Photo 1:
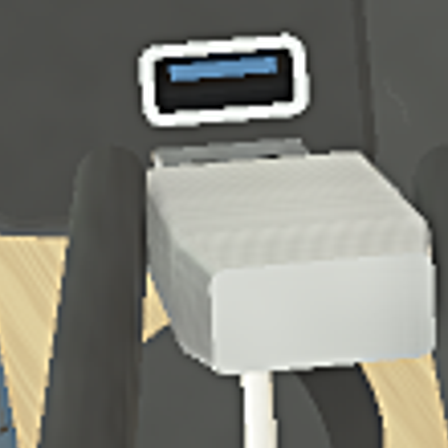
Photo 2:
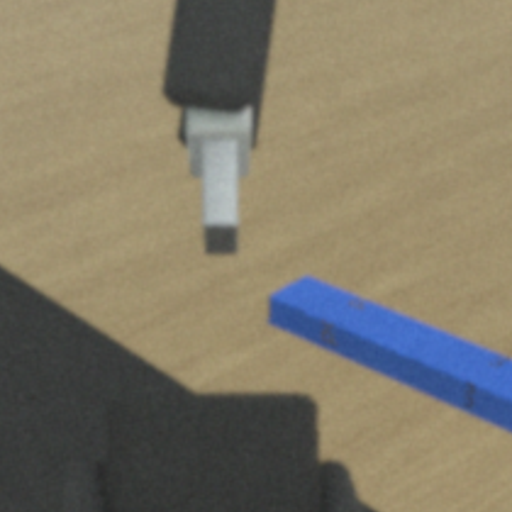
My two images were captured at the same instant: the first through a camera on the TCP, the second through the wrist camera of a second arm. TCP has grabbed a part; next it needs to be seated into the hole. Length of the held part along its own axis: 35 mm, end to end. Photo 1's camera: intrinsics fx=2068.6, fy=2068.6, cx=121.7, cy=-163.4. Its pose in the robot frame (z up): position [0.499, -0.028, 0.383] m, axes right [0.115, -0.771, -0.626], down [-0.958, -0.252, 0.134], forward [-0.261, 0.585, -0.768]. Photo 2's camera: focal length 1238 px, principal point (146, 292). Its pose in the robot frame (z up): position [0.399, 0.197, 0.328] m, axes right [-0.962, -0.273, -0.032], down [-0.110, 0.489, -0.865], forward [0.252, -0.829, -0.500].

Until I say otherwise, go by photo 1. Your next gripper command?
Swing the part's back end 9.7° left, pivoting on its tip. Turn it 2.9° counterclockwise, as seen from its back end. Shift the part 2.3 mm up in the image. Then guide it straight in.
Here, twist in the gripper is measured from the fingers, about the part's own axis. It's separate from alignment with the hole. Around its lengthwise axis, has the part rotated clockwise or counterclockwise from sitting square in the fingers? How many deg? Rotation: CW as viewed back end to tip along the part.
Counterclockwise, 2.0°
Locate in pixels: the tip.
(227, 170)
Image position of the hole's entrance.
(223, 80)
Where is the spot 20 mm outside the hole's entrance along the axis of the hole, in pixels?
(225, 141)
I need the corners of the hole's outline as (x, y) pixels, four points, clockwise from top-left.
(151, 58), (291, 46), (296, 102), (156, 114)
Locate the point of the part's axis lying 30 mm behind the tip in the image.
(306, 287)
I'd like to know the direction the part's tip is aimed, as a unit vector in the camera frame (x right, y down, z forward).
[-0.12, -0.10, 0.99]
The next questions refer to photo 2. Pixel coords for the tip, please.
(221, 241)
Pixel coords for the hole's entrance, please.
(203, 397)
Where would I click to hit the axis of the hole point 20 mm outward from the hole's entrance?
(203, 244)
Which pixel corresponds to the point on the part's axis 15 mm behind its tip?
(219, 135)
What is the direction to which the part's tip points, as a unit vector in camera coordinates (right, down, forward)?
[0.00, 0.96, -0.28]
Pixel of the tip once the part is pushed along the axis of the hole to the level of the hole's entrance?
(221, 397)
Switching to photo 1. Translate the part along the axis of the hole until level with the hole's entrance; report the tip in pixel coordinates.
(225, 105)
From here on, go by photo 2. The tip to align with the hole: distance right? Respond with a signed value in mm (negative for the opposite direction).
-2.3
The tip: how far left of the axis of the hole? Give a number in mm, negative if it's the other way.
-2.3
